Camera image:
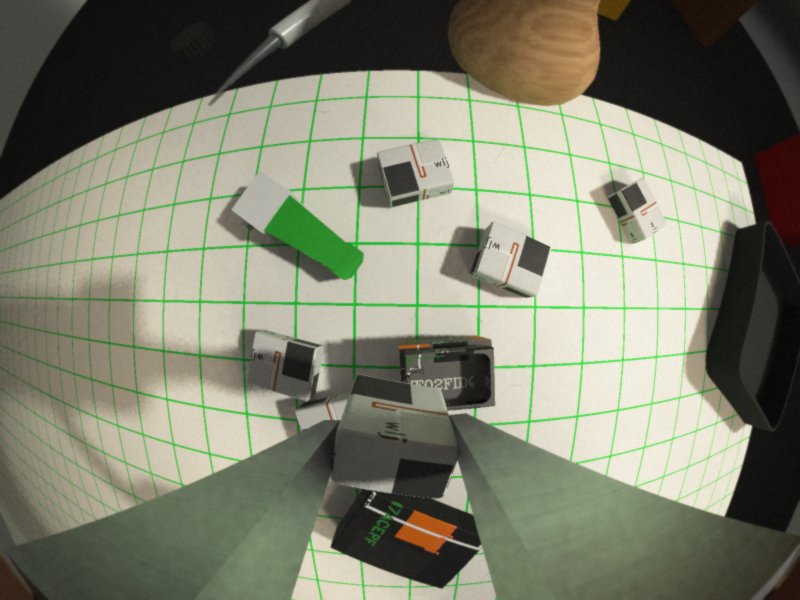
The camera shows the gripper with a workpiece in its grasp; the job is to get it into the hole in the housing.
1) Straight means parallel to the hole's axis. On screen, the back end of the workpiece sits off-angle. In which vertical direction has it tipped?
Down

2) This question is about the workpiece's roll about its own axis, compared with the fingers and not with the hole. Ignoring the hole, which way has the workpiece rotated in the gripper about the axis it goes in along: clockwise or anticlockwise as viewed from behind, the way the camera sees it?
clockwise

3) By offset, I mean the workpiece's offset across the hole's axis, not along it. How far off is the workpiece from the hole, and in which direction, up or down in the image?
2 mm down

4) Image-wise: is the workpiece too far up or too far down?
Too far down

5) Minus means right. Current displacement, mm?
19 mm

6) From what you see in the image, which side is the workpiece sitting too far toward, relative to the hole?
The left

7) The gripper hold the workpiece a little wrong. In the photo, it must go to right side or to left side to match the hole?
Right side

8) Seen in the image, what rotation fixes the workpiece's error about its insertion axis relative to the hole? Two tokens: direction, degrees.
anticlockwise 15

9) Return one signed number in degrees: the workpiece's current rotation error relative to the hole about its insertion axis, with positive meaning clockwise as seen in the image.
15
